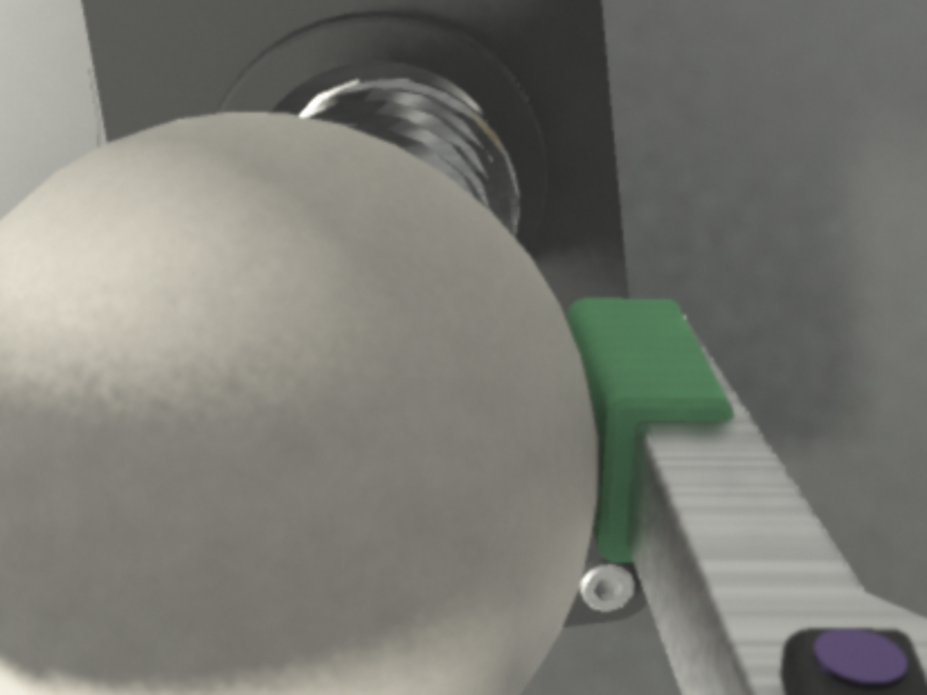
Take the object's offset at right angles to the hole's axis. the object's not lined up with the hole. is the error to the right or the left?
to the right
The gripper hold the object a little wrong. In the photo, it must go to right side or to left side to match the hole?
Left side
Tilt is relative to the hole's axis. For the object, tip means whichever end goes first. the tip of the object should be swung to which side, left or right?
left
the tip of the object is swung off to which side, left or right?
right
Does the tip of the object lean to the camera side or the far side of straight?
It leans to the far side, by 5°.
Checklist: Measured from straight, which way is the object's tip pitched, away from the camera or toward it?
The tip is pitched 5° away from the camera.
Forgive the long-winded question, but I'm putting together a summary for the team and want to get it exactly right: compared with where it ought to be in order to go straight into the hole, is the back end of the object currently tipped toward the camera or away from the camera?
Toward
